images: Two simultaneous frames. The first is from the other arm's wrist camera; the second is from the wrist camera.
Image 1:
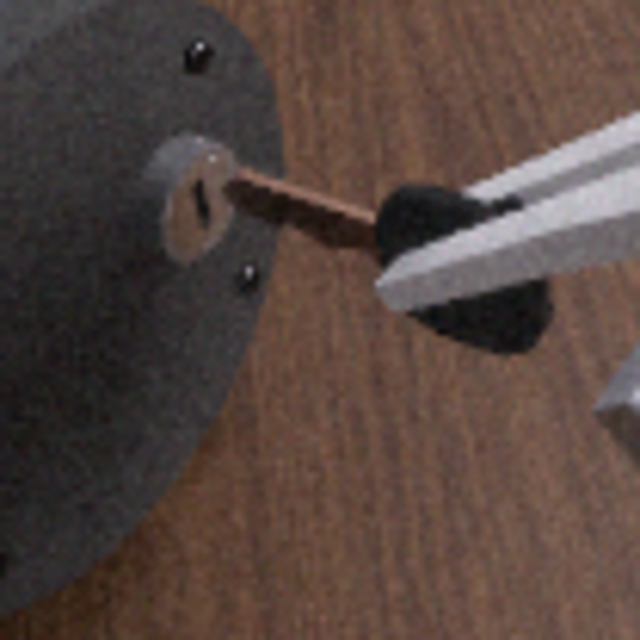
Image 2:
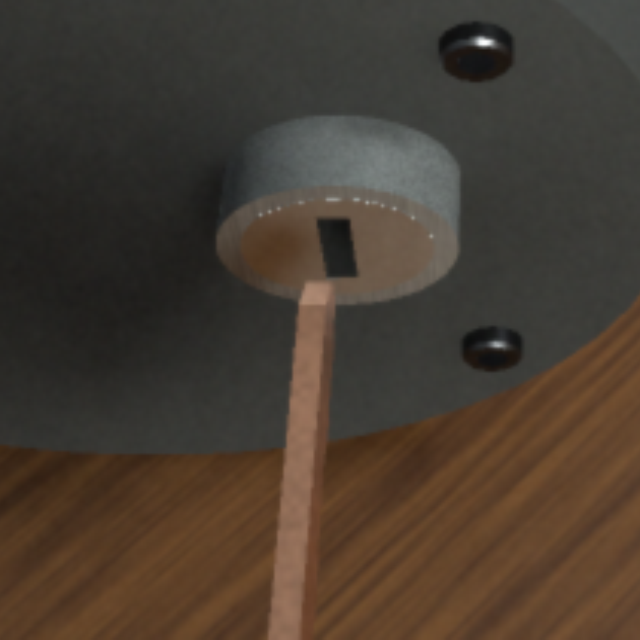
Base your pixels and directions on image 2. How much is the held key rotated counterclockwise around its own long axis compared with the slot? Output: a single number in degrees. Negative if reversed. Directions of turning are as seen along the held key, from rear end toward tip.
-1
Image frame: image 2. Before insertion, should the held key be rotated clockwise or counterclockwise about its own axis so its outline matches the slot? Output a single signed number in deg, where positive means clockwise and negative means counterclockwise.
-1
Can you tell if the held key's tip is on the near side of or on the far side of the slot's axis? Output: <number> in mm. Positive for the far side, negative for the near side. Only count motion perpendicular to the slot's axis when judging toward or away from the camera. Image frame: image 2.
-5.7
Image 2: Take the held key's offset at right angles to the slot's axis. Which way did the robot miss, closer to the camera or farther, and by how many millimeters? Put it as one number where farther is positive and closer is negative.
-5.7 mm
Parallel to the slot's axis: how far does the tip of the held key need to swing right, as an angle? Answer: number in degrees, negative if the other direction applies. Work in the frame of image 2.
0
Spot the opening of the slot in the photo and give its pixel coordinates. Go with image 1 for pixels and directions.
(201, 204)
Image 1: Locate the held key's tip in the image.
(226, 188)
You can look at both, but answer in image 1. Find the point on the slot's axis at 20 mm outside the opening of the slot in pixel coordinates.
(312, 243)
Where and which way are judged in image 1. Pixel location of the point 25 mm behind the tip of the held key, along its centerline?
(369, 238)
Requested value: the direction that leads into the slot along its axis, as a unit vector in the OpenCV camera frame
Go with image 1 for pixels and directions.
[-0.90, -0.25, 0.35]
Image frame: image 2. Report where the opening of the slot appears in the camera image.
(337, 247)
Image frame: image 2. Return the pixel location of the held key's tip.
(320, 291)
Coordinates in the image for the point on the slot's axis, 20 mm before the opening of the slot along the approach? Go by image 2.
(315, 537)
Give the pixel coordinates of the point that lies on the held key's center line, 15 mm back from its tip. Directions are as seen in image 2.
(301, 521)
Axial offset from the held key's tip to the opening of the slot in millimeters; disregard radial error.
6.1 mm
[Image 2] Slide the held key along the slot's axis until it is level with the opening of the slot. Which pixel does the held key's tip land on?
(327, 209)
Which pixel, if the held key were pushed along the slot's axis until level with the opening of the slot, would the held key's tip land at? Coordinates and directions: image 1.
(193, 176)
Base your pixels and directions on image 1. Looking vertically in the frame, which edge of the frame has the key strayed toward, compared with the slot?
The top edge
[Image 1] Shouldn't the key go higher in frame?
No
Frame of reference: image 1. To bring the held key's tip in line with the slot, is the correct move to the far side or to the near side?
far side
